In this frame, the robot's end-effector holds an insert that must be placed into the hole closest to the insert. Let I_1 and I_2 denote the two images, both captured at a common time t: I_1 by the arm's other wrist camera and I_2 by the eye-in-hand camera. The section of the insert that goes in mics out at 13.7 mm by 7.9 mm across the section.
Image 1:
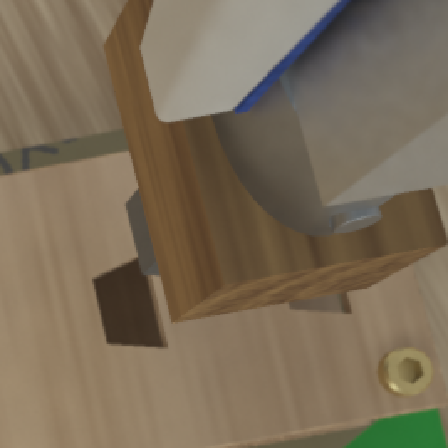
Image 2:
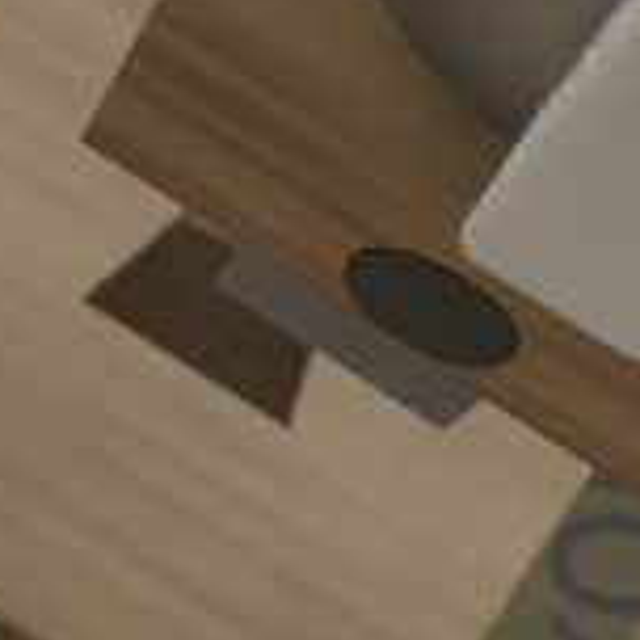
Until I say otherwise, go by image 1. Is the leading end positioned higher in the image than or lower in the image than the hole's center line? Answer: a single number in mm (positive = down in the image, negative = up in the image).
-6
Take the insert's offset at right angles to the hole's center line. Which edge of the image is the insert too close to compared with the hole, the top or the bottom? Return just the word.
top
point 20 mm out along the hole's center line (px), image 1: [175, 264]
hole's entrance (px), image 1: [128, 305]
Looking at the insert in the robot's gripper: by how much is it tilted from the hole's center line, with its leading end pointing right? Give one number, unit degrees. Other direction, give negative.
-2
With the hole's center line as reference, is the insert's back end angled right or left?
right
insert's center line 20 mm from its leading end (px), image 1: [227, 169]
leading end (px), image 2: [366, 295]
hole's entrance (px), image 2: [223, 306]
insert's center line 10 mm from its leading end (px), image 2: [434, 229]
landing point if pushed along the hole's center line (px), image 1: [131, 265]
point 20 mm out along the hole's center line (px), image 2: [328, 161]
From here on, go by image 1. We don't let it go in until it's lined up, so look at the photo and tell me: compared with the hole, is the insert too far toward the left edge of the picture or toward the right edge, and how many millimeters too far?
Toward the right edge, 1 mm
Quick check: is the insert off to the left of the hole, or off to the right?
It's off to the right.
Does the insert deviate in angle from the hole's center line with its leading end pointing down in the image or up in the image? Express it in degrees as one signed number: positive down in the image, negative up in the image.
2
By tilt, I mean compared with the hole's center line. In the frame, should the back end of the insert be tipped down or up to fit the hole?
down
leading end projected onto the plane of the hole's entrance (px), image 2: [290, 382]
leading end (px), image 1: [162, 235]
